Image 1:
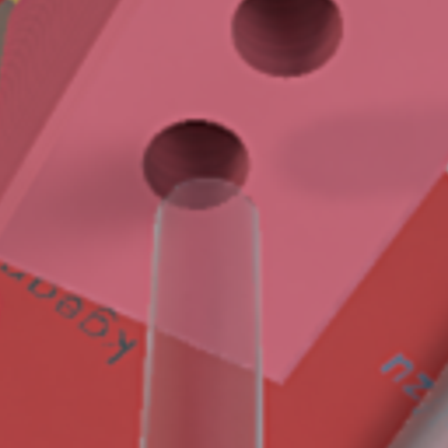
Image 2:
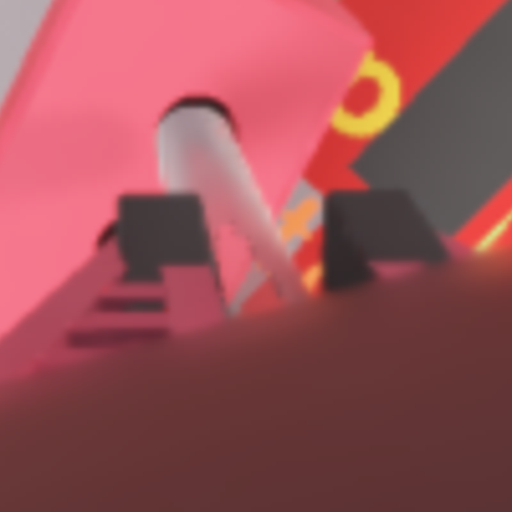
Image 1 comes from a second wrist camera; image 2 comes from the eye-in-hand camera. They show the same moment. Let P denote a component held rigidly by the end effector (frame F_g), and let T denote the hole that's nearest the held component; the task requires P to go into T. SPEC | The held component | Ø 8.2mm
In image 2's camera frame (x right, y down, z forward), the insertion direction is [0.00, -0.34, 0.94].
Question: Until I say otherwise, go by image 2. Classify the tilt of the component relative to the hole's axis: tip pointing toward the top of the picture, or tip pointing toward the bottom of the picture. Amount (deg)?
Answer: 0°
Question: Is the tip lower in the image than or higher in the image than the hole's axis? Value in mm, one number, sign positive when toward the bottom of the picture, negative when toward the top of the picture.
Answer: 0
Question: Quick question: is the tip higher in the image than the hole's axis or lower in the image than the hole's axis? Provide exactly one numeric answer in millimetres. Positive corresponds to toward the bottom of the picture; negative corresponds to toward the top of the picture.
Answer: 0
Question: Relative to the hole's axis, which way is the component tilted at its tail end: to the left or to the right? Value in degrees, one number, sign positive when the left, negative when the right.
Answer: -2
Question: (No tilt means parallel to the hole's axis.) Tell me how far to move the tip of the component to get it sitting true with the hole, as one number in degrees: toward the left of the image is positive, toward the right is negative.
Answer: -2°
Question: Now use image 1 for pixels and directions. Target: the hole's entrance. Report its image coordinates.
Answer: (196, 165)
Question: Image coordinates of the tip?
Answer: (207, 217)
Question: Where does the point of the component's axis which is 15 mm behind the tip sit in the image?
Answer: (204, 331)
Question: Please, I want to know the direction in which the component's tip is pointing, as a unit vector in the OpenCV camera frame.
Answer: [0.05, -0.69, 0.72]
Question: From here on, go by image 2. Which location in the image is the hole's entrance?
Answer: (196, 135)
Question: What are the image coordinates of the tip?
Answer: (192, 144)
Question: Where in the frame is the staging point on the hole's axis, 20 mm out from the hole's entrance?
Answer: (206, 174)
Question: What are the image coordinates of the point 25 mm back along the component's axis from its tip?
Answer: (212, 197)
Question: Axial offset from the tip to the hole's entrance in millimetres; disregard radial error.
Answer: 7 mm
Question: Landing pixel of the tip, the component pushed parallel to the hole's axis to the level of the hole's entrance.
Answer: (189, 131)
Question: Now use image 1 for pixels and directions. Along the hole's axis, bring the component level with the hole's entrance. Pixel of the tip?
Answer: (206, 169)
